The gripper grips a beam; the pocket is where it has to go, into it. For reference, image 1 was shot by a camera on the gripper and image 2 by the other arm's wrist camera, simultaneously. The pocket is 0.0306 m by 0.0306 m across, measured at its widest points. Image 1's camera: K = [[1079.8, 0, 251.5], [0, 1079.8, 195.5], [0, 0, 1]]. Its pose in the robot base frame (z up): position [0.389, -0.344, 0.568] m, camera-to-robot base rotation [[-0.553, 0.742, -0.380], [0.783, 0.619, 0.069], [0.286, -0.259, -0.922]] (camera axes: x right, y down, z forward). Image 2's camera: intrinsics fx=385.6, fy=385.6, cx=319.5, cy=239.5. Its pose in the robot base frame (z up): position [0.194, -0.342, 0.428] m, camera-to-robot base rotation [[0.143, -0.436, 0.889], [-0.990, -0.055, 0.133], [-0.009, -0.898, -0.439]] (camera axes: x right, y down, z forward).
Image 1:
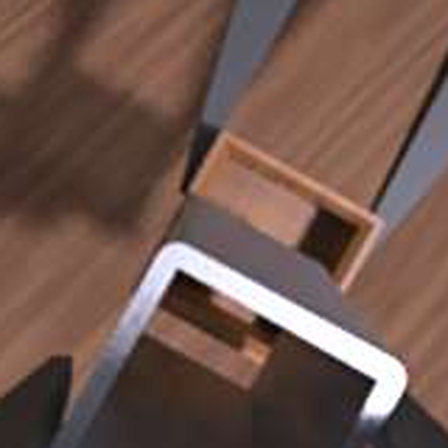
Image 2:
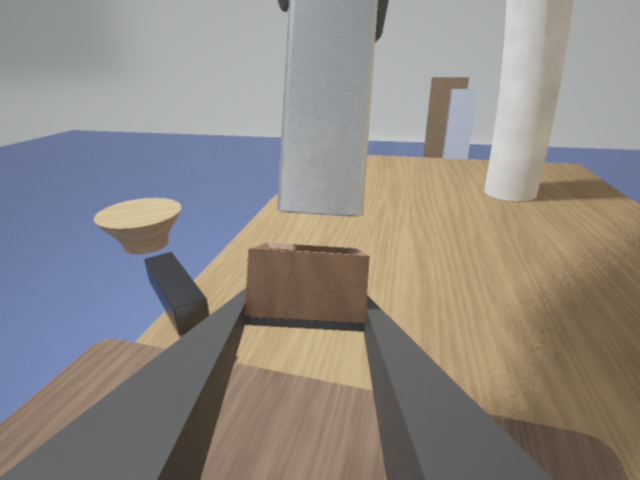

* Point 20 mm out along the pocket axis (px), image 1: (261,269)
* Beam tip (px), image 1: (223,300)
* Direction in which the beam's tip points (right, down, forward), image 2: [-0.06, 1.00, 0.04]
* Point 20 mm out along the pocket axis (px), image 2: (313,191)
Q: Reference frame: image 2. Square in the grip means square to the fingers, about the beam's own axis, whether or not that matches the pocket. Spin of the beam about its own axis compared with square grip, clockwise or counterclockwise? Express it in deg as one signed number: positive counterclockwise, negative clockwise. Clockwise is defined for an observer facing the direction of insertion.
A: -27
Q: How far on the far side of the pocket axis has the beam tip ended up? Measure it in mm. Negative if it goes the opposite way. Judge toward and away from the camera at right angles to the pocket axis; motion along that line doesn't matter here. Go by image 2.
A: 9.5
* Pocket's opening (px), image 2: (309,248)
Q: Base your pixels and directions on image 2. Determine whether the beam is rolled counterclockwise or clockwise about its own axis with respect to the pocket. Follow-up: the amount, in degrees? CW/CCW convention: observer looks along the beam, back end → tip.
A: 0°
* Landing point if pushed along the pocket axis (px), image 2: (317,246)
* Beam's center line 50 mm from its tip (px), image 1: (222,353)
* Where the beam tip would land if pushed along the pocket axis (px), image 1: (223,290)
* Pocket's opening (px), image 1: (258,256)
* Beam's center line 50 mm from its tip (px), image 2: (327,80)
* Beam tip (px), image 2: (319,213)
